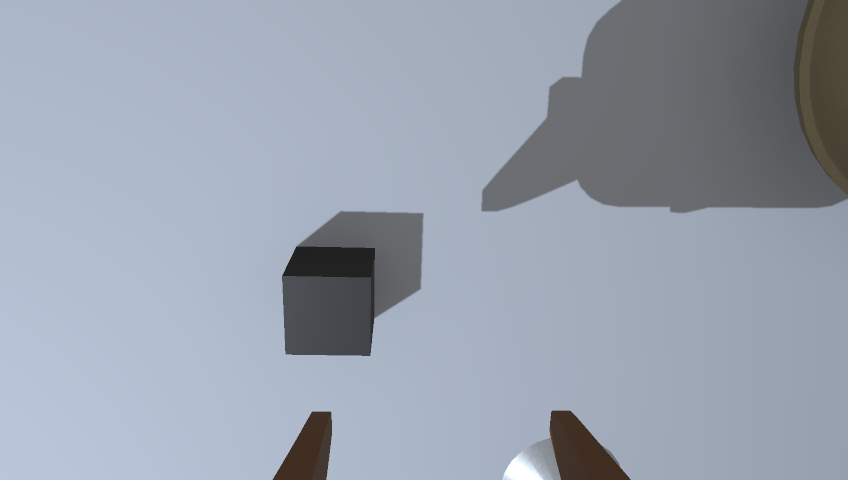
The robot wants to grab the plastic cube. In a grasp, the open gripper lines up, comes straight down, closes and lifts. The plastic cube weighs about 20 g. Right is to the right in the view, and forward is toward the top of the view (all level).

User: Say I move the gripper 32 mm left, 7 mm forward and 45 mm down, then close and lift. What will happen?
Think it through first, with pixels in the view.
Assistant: Open fingertips: (243, 320) and (420, 320)
Their height above the table: 33 mm
Way in: clear.
Between the pads: nothing. They close 5 mm short of it.
Answer: The fingers miss it, and close on air.
